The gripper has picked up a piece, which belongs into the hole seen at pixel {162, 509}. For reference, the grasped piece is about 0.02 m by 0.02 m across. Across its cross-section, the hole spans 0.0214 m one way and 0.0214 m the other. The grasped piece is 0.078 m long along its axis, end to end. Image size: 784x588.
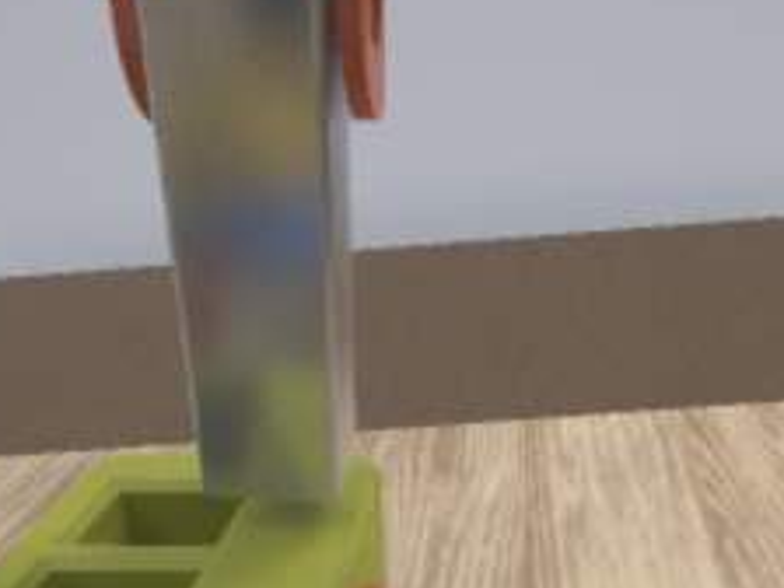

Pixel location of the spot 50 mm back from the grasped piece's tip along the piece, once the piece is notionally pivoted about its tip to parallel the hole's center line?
x=243, y=103

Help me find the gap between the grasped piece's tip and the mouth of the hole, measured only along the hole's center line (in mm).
7.4 mm

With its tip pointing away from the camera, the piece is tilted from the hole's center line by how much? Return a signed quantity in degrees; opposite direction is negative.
14

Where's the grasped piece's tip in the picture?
x=282, y=460

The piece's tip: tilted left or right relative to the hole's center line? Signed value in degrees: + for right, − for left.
-1

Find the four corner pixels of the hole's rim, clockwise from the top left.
x=117, y=482, x=247, y=482, x=212, y=540, x=66, y=539

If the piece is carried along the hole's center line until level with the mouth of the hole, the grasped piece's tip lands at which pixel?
x=287, y=504

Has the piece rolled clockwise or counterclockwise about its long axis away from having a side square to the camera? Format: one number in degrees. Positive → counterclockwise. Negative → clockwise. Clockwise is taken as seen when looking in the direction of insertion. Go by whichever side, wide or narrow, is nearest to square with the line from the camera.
-13

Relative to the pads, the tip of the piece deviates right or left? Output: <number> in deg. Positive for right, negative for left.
-5

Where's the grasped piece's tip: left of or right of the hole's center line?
Right

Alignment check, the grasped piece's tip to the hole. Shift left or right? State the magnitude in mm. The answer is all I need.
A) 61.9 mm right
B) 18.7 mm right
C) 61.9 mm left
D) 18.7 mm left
D
